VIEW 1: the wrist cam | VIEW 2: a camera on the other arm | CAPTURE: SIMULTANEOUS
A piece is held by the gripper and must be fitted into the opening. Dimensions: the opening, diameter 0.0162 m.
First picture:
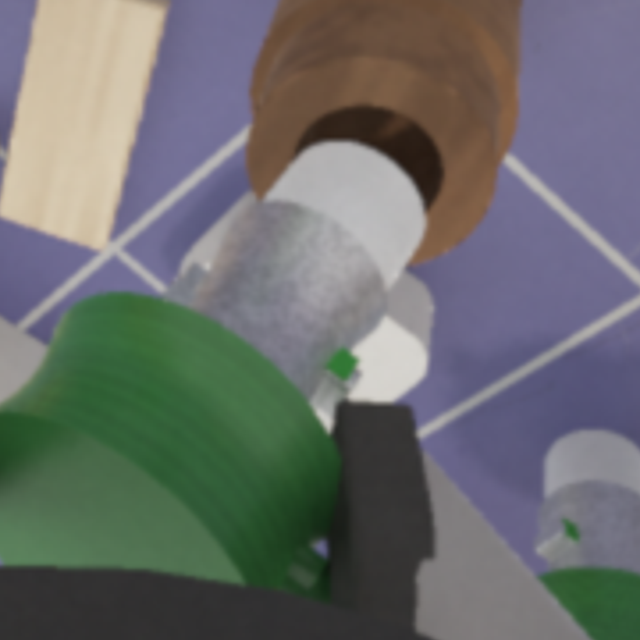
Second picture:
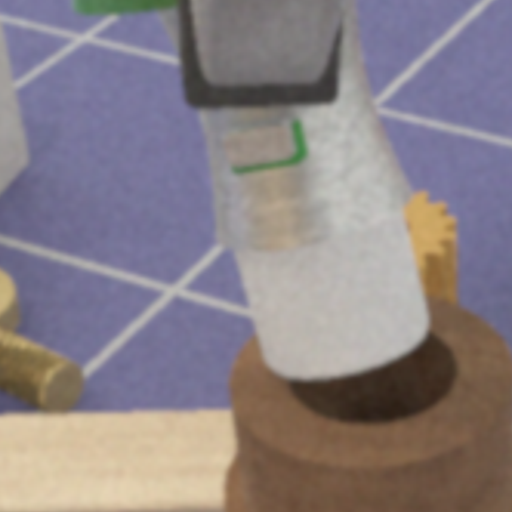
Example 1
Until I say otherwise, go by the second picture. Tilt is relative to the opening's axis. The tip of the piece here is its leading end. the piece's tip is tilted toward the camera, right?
yes

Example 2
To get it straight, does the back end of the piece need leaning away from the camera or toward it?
Toward the camera

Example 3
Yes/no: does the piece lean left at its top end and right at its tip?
yes

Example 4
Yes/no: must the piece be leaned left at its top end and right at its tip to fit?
no
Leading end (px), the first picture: (358, 199)
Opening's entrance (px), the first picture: (367, 169)
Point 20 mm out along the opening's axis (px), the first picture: (345, 279)
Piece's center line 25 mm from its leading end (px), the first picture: (247, 350)
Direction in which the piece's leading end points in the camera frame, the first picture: [0.55, -0.53, 0.64]
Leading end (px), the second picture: (348, 345)
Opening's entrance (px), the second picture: (372, 370)
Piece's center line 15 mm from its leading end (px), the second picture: (309, 193)
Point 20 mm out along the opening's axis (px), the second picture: (360, 190)
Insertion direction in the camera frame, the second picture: [-0.01, 0.77, 0.64]
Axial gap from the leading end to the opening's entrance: 3 mm
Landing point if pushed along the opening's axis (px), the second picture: (350, 370)
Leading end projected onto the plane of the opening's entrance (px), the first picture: (361, 184)
